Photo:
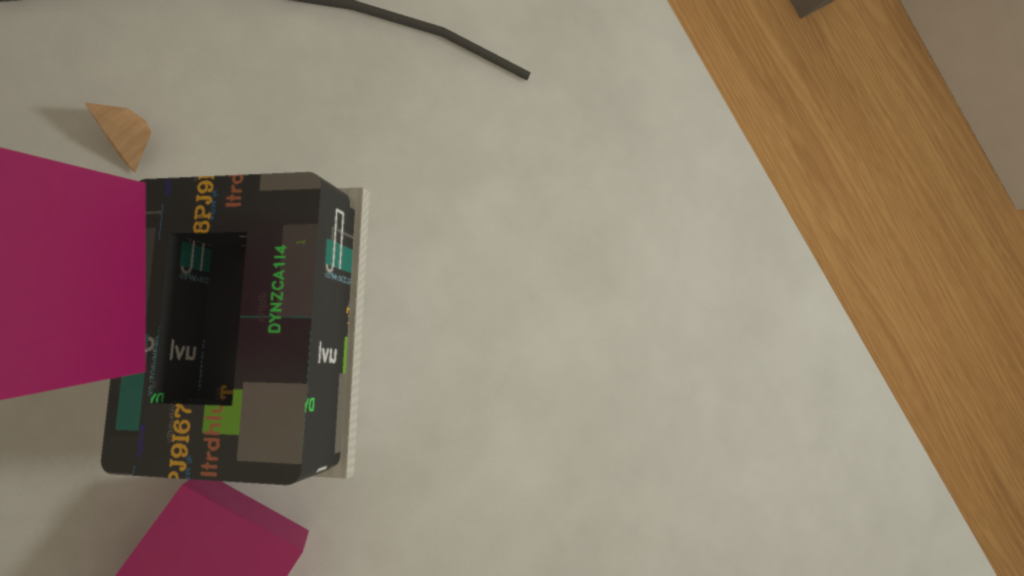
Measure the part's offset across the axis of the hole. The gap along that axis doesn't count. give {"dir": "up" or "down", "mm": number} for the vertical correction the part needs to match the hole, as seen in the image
{"dir": "down", "mm": 7.4}
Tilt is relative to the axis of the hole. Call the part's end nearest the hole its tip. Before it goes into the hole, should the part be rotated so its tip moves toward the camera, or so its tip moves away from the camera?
It should be rotated so its tip moves toward the camera.
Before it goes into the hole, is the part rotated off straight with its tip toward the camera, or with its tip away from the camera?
It's rotated with its tip away from the camera.
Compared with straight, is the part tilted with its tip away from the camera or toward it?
It's tilted with its tip away from the camera.
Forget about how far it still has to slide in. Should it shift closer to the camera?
Yes
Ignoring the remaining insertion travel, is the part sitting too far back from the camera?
Yes.
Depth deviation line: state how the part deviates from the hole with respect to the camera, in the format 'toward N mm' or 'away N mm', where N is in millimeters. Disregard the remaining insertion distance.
away 16.7 mm
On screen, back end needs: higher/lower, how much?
Higher, 7.3°
